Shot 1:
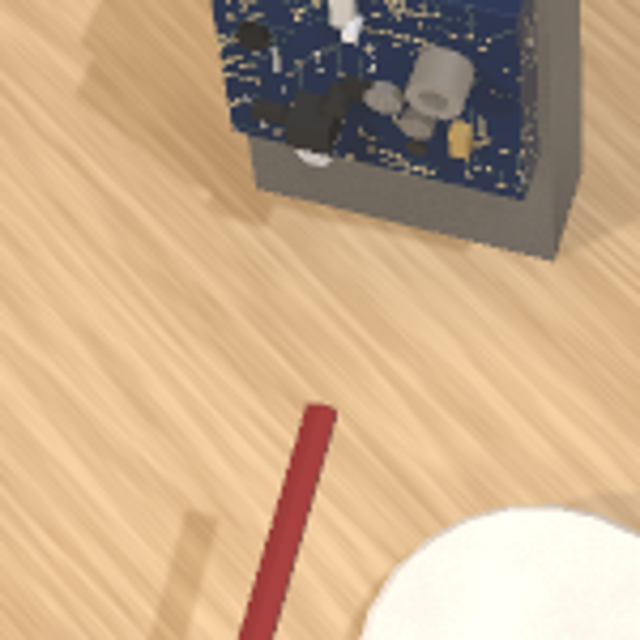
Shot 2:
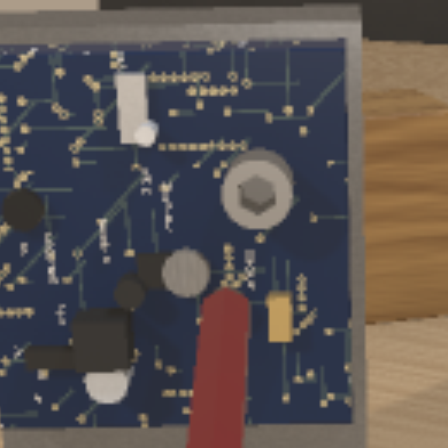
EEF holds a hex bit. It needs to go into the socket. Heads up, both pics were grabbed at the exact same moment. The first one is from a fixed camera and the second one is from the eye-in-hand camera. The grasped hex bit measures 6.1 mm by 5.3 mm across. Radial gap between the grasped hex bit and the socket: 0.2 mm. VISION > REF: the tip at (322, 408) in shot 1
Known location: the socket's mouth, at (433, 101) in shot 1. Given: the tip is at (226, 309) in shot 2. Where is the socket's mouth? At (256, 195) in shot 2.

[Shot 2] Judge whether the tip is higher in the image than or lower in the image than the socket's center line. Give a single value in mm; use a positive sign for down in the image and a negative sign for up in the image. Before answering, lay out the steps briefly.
Tip at (226, 309), socket at (256, 195)
Gap along the axis ≈ 66.9 mm
Pushed straight in, it lands at (256, 183)
Its miss has a component of 12.0 px up in the image
Scale that way ≈ 6.35 px/mm
Offset = 12.0 / 6.35 = 1.9 mm
So: -1.9
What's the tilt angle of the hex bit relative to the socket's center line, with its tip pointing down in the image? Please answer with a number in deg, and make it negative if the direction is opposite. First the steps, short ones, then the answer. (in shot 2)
Tip at (226, 309)
30 mm back along its center line: (217, 431)
If it were straight, that would be at (205, 399)
The difference has a component of 32.6 px down in the image
At about 9.32 px/mm, that's 32.6 / 9.32 = 3.5 mm
Its rear end leans asin(3.5 / 30) = 7° that way, so its tip points up in the image
So: -7
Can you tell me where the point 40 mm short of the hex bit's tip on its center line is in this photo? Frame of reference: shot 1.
(257, 632)
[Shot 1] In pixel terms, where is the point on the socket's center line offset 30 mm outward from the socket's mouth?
(386, 235)
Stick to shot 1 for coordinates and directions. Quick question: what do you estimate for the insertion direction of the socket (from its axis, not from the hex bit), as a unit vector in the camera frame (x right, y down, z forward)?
[0.32, -0.74, 0.60]
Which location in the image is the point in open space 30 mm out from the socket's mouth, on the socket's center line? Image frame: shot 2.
(245, 244)
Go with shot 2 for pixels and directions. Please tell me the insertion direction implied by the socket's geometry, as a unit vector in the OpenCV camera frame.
[0.00, -0.44, 0.90]
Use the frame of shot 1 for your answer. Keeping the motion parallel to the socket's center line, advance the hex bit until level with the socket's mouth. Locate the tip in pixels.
(433, 95)
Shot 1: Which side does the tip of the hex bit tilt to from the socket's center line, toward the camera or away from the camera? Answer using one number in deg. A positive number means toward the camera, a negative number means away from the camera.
6
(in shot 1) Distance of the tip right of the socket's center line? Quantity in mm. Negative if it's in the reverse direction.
-0.4
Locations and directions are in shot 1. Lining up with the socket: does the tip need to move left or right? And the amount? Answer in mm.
right, 0.4 mm
